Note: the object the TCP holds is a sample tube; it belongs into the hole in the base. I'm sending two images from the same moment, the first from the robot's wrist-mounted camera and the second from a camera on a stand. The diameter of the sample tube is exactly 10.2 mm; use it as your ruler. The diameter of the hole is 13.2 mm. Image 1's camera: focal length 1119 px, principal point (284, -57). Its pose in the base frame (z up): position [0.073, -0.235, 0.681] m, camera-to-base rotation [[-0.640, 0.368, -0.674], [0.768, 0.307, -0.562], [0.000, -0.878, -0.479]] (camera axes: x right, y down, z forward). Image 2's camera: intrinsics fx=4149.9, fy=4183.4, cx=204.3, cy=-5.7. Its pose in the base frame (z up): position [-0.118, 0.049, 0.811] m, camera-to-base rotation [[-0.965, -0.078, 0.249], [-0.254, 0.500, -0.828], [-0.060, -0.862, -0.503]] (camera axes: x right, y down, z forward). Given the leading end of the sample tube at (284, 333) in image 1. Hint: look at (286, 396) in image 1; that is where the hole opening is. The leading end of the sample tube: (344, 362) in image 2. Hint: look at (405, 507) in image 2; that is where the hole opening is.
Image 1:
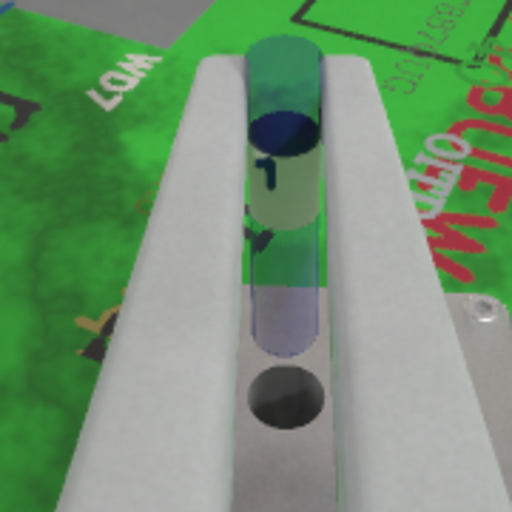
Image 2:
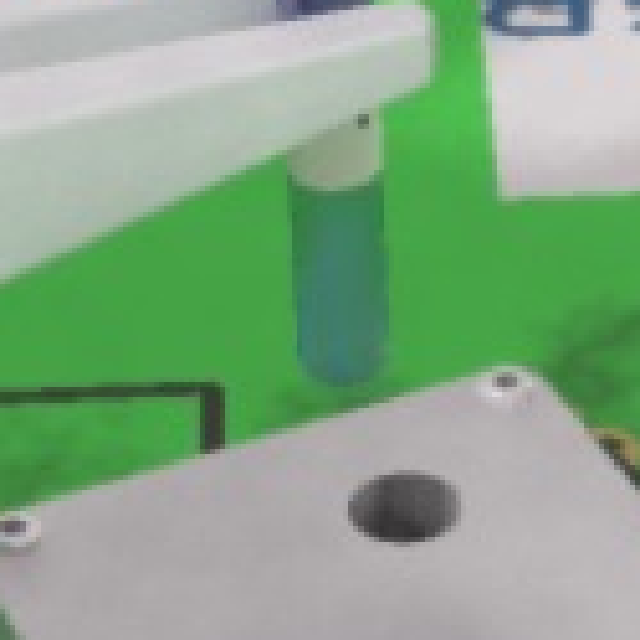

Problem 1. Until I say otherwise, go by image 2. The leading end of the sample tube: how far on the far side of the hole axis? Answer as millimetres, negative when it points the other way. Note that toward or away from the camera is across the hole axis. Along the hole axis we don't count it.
-2.5
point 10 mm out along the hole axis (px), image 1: (286, 354)
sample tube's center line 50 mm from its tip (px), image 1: (284, 67)
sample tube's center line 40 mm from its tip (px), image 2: (328, 50)
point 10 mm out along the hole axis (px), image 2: (401, 435)
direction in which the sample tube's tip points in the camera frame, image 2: [0.06, 0.86, 0.50]
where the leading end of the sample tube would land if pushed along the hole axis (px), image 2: (353, 523)
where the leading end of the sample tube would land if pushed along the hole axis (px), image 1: (284, 429)
